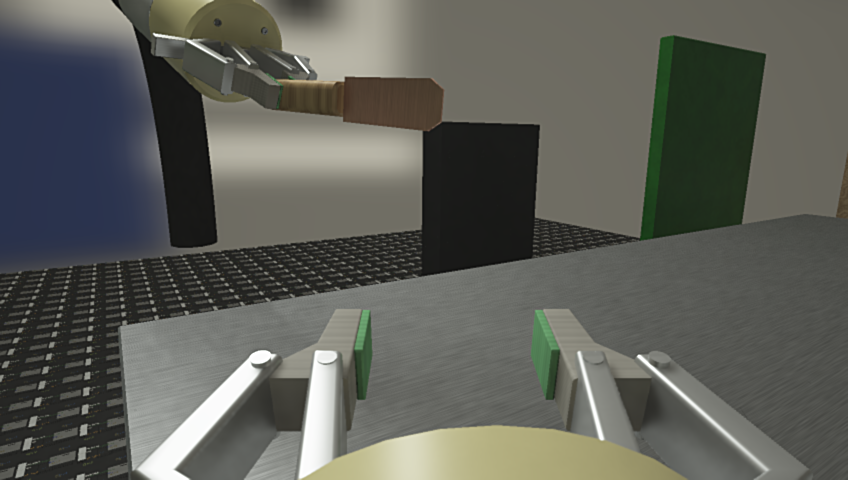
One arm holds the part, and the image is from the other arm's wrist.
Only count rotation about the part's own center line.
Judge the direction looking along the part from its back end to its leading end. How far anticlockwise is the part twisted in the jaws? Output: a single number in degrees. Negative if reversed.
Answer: 1
